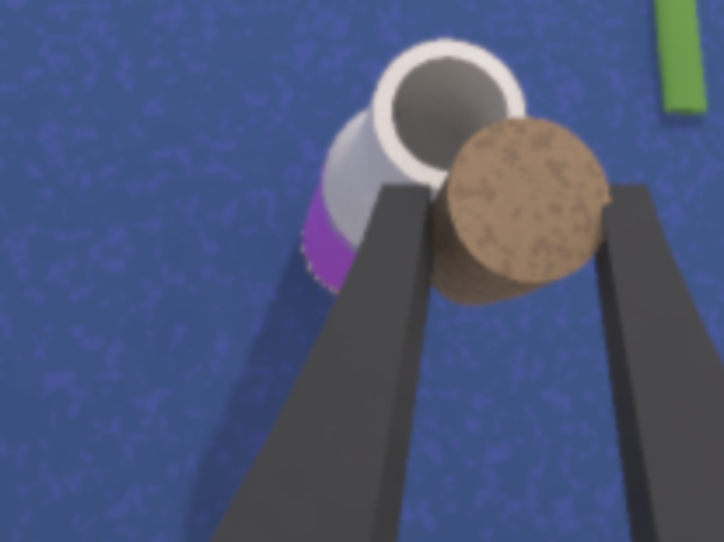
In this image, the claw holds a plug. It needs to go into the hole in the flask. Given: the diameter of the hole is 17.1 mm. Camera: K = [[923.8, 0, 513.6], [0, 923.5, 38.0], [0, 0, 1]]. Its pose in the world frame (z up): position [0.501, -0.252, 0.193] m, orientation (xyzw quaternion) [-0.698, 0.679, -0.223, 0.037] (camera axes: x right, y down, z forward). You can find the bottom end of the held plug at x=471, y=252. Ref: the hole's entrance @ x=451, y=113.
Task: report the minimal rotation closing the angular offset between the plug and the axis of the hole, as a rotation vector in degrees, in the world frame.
[0, -3, 0]
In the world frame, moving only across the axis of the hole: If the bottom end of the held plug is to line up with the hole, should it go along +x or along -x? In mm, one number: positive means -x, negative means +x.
-20
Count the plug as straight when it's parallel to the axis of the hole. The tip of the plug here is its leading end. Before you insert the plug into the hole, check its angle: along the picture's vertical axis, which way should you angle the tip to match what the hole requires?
Up
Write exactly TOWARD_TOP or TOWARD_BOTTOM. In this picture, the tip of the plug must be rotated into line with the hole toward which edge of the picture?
TOWARD_TOP
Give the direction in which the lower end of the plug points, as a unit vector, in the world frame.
[-0.06, 0.00, -1.00]
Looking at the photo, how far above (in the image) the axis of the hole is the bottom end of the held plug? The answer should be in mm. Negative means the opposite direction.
-20
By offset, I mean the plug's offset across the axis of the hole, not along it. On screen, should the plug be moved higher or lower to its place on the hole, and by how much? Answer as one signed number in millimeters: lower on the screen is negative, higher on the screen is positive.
+20 mm
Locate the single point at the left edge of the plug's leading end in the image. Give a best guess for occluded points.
x=419, y=250
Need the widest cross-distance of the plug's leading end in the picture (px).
106 px
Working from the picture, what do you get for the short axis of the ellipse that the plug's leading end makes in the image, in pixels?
101 px
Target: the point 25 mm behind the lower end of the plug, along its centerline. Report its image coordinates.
x=520, y=206
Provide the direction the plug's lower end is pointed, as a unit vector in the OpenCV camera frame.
[-0.26, 0.41, 0.88]
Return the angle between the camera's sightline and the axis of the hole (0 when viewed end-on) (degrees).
20 degrees
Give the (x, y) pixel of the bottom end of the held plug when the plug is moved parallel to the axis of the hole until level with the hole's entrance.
x=468, y=254
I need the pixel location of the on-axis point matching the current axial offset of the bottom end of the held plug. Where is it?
x=454, y=109
